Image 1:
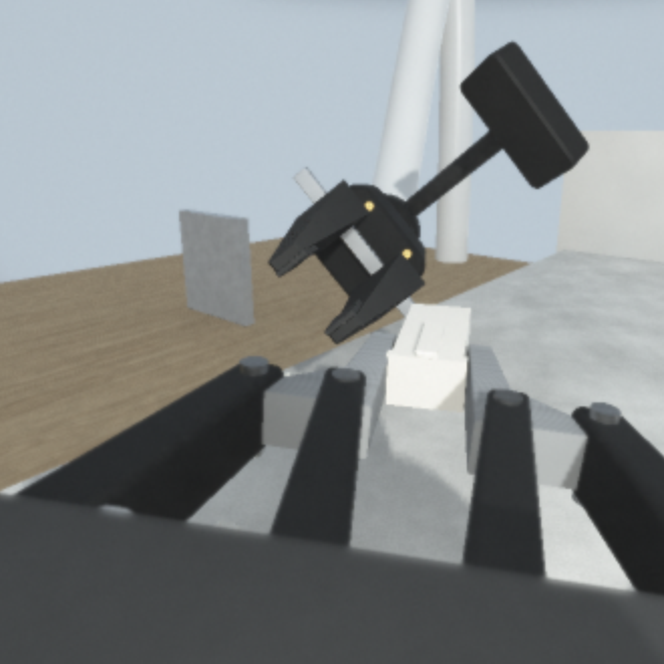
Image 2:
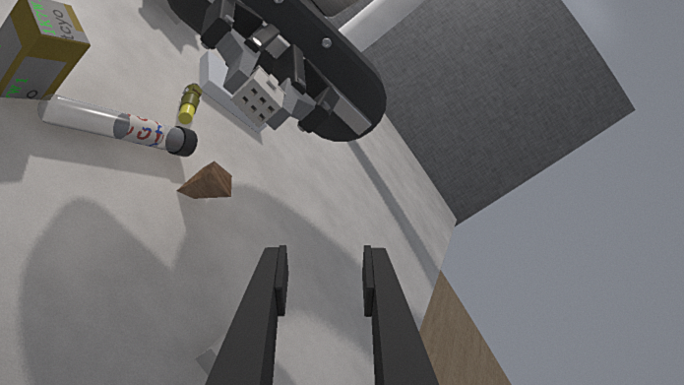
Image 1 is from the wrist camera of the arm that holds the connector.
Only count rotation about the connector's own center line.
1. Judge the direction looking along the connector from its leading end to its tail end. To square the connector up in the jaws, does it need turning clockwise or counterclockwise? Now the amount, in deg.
5° counterclockwise
